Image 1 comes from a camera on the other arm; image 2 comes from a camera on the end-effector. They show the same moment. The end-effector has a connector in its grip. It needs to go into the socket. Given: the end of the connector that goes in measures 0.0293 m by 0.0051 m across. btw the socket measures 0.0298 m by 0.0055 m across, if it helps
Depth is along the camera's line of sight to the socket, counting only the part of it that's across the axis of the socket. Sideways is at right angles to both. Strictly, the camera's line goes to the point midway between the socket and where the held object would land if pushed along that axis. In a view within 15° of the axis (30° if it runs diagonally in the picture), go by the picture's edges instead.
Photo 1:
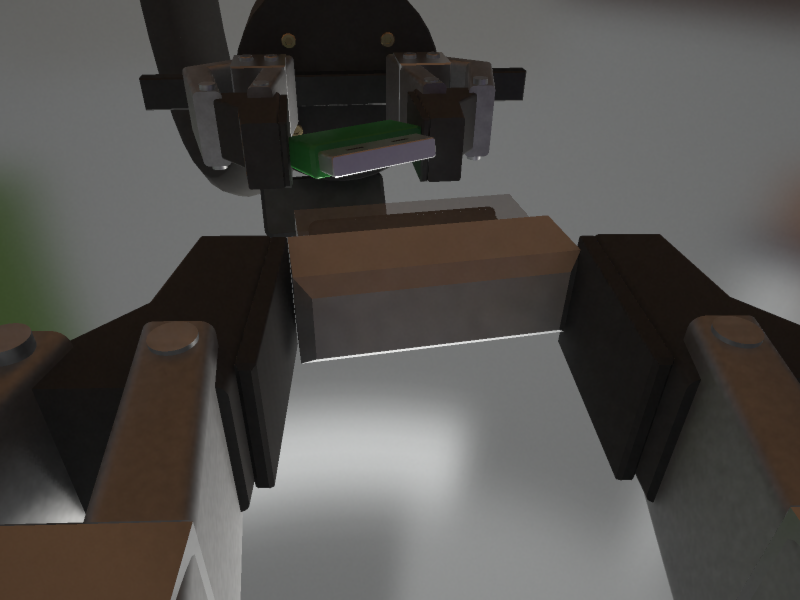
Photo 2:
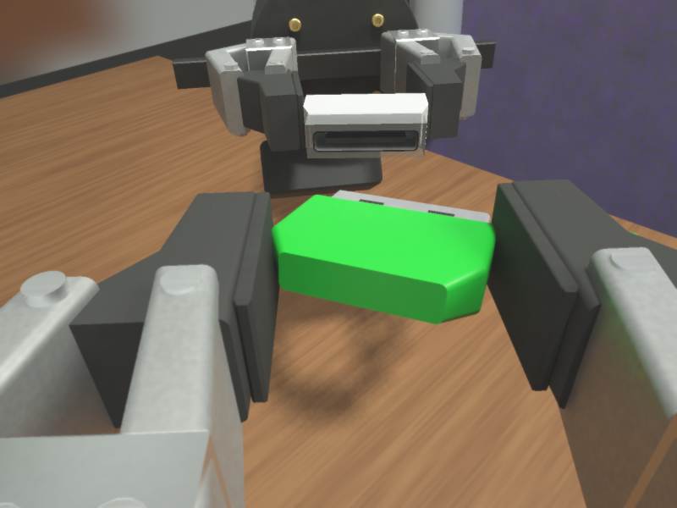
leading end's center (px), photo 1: (386, 157)
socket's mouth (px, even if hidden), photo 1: (404, 231)
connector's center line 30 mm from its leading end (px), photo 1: (335, 140)
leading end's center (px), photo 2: (409, 213)
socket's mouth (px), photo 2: (365, 141)
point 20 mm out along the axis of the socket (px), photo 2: (365, 171)
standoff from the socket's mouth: 56 mm
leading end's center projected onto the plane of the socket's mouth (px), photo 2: (394, 111)
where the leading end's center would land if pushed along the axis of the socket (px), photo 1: (449, 272)
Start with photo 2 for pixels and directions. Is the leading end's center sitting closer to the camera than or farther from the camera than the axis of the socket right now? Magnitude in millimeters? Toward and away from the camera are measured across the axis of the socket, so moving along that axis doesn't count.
closer, 8 mm
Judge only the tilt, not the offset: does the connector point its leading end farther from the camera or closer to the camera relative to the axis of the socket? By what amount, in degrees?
farther, 11 degrees
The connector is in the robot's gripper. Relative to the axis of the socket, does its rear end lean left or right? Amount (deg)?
left, 17 degrees
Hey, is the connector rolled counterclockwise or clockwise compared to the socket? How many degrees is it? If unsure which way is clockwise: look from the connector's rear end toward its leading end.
clockwise, 2 degrees
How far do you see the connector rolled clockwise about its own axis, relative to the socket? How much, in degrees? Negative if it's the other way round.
+2
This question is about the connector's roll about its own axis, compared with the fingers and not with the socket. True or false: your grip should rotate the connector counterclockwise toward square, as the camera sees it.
True
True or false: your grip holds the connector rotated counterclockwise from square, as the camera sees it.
False
